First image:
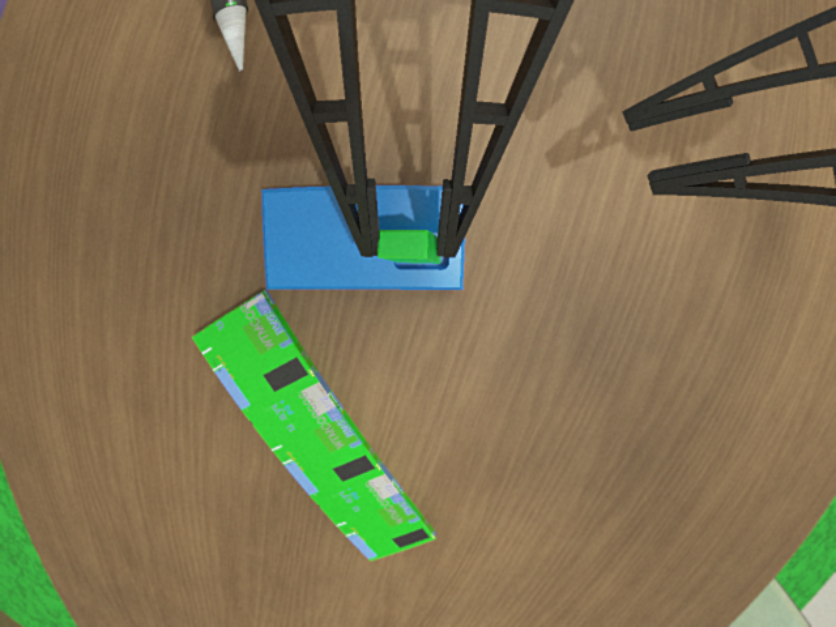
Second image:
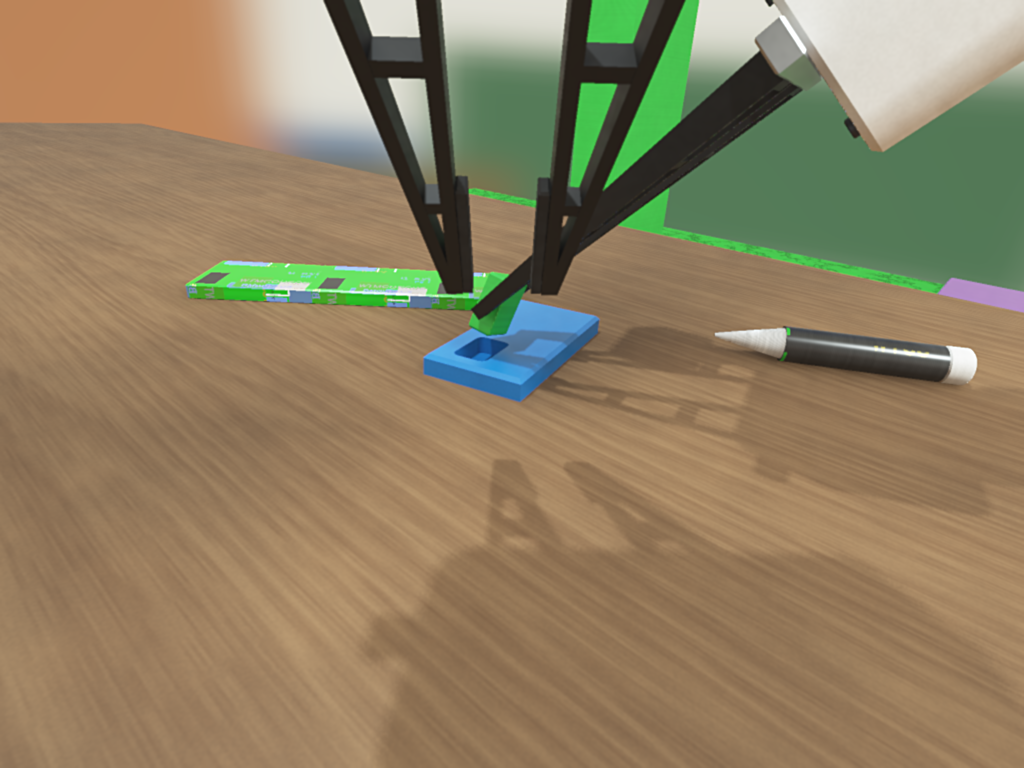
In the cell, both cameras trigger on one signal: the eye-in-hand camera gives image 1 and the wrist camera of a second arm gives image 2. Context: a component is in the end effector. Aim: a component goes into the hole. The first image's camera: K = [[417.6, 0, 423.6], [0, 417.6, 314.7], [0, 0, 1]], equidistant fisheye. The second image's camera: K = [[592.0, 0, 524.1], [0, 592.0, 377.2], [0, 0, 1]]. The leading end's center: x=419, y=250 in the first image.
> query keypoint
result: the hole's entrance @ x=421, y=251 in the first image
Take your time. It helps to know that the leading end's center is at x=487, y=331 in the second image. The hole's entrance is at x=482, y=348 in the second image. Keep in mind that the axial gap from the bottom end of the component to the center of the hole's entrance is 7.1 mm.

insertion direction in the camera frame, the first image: [-0.04, -0.30, 0.95]

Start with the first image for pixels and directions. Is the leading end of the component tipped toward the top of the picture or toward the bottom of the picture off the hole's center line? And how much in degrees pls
down, 14 deg

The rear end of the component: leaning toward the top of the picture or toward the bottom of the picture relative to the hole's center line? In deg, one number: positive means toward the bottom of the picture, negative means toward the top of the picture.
-14
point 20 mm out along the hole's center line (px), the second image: x=483, y=298
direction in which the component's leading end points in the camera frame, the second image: [-0.39, 0.88, 0.26]

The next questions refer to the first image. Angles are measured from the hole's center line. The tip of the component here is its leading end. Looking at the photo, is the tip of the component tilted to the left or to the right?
To the right.

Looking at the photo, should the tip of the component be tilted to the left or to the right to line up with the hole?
To the left.
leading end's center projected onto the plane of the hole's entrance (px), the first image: x=419, y=247
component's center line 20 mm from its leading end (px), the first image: x=403, y=244
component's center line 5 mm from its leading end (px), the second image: x=492, y=318

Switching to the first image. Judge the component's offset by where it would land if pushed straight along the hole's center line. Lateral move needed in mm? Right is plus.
1 mm
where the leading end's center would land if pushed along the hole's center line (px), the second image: x=486, y=348

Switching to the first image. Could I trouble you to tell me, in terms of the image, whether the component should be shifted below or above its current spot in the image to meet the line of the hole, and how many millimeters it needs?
Below, 1 mm

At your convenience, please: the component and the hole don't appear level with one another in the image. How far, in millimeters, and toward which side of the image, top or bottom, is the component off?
Toward the top, 1 mm
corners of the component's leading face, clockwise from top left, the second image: x=469, y=326, x=487, y=326, x=504, y=334, x=487, y=336
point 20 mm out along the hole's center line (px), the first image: x=423, y=260
